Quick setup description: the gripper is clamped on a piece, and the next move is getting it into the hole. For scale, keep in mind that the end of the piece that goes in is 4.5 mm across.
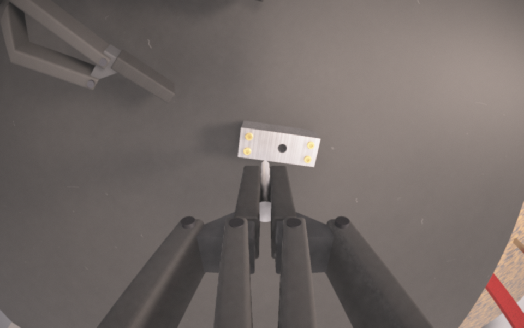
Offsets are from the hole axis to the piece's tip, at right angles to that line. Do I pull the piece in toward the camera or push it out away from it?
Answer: Pull it in toward the camera, 3.4 mm.

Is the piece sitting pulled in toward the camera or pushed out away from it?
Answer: Pushed out away from the camera, 3.4 mm.

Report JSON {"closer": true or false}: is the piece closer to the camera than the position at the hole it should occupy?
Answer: {"closer": false}

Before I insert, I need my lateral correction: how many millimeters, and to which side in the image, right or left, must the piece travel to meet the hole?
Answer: 11.3 mm, right

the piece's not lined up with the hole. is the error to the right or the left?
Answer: to the left
